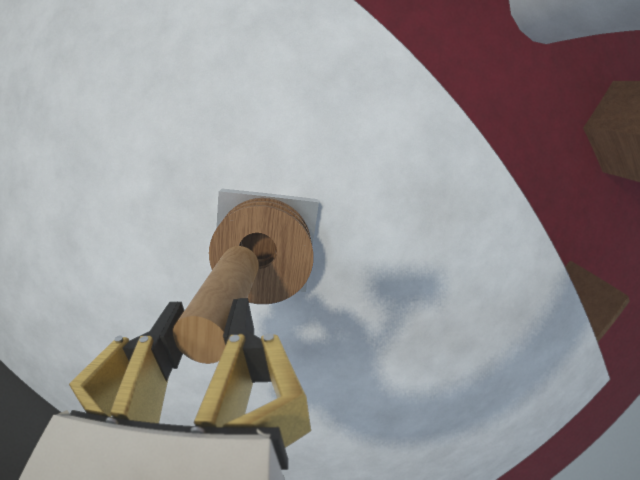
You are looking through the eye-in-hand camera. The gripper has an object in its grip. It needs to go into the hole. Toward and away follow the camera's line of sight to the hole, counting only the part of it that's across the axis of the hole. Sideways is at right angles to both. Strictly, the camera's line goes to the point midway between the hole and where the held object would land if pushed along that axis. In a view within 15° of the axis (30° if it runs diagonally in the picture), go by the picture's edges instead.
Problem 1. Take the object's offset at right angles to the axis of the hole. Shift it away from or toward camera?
Toward
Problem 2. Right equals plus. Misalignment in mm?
-10.5 mm
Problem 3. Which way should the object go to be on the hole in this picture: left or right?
right
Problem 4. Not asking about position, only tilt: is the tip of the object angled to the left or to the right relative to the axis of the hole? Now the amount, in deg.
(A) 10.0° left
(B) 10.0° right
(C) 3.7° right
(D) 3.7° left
C
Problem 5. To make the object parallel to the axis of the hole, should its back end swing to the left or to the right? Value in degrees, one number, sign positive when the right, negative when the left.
3.7
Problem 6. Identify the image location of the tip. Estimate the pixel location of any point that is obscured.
(239, 264)
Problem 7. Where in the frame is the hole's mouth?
(257, 251)
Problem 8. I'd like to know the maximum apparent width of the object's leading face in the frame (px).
38 px
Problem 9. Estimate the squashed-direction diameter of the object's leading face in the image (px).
34 px
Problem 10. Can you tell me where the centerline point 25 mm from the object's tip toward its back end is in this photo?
(232, 277)
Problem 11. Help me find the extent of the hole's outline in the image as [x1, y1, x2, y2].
[238, 232, 276, 269]
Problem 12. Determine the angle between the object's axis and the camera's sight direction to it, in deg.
26.1°
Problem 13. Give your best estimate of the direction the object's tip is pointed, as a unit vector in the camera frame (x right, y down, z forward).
[-0.02, -0.32, 0.95]
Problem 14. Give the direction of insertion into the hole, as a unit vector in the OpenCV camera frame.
[-0.09, -0.33, 0.94]
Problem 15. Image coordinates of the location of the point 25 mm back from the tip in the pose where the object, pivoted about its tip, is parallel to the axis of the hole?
(234, 278)
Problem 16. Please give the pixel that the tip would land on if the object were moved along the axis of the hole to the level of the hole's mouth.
(244, 251)
